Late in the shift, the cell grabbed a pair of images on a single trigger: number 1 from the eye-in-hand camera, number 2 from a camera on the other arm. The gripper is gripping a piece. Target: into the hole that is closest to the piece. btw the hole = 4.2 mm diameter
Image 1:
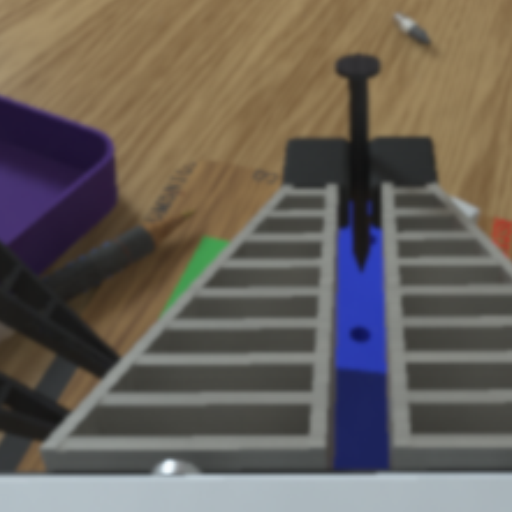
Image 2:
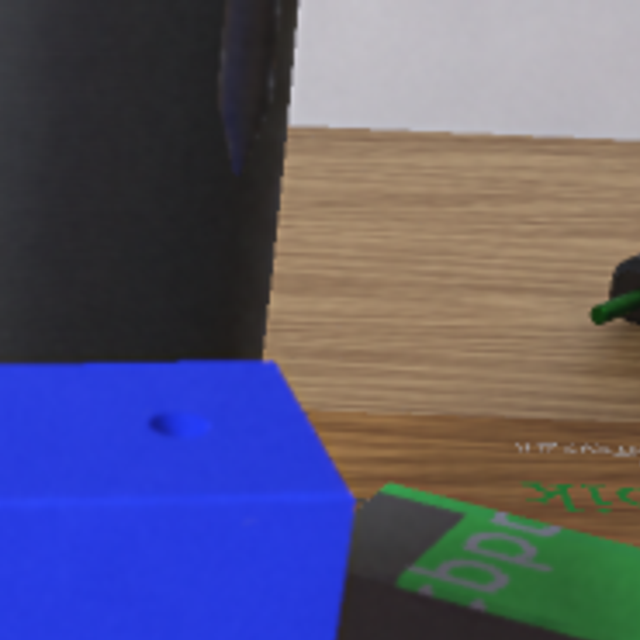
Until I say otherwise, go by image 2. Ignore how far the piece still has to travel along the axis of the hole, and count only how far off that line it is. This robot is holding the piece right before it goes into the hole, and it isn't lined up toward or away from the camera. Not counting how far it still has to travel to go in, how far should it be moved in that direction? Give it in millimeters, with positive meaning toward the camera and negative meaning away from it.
-1.0 mm
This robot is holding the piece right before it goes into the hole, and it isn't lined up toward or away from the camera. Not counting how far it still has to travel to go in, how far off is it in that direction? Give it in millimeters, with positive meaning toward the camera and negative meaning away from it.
+1.0 mm
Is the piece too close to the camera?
Yes.
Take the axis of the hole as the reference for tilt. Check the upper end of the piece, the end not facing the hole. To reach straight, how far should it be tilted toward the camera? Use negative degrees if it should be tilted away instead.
-7°
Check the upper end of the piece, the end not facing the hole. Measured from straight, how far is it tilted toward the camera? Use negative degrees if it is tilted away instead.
7°
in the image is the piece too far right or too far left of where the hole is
too far right
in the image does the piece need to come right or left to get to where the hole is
left
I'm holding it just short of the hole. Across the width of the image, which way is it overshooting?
To the right.
